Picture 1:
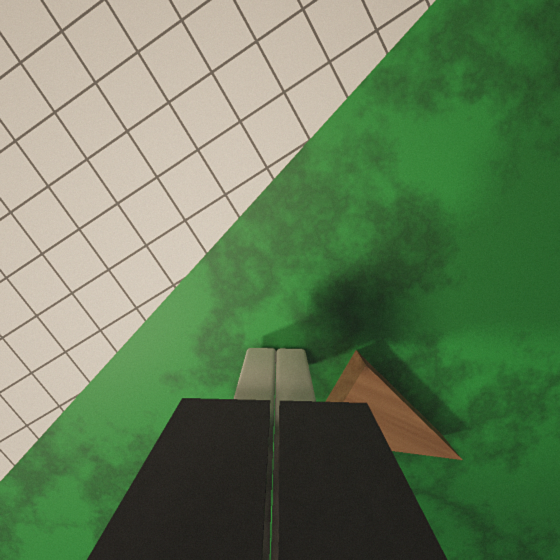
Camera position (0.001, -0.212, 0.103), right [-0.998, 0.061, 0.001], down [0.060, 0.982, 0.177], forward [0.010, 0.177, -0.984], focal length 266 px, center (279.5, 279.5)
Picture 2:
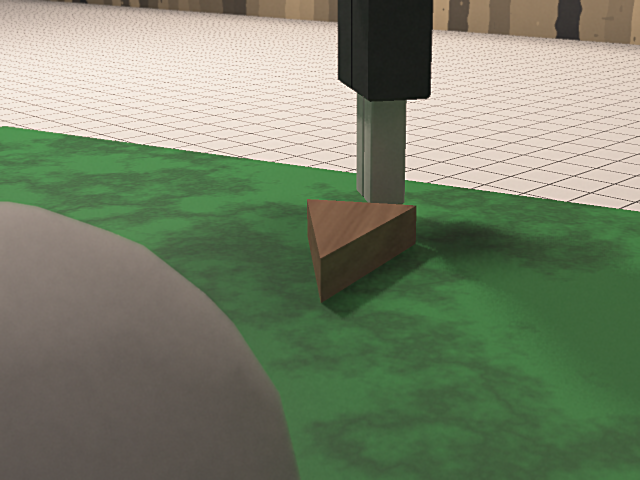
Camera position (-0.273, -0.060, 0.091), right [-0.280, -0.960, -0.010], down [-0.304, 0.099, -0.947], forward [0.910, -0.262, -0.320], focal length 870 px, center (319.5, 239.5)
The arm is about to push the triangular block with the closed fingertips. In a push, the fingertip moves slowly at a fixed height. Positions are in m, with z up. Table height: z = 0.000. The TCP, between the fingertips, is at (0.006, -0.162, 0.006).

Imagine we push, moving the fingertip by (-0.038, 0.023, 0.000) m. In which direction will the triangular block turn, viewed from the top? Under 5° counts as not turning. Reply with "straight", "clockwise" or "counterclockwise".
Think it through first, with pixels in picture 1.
The push goes from (276, 361) to (372, 409).
In picture 1, it goes mostly right.
The center of mass is at (377, 412).
The push's line passes through the center of mass.
Pushing right, through the center of mass, slides it with almost no turn.
Answer: straight
